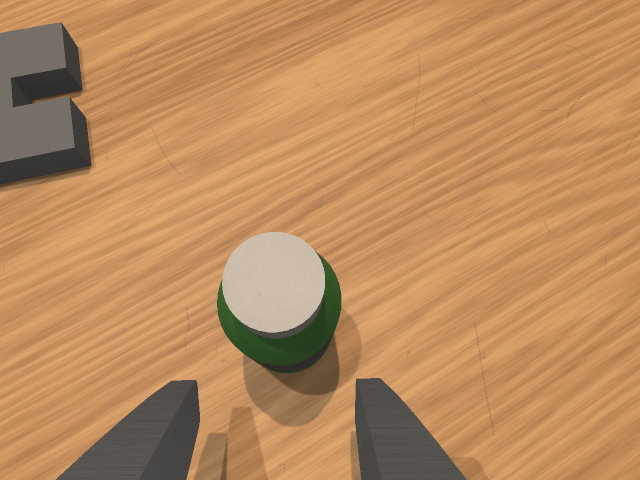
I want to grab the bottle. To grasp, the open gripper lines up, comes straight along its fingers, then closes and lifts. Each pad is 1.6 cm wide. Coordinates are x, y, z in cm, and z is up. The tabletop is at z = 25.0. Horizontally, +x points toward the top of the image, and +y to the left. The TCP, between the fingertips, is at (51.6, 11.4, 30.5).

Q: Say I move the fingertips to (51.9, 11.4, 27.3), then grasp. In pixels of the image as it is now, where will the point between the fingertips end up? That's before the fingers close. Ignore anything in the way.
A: (282, 389)

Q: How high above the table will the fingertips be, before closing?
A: 2.3 cm

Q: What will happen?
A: The fingers miss it, and close on air.
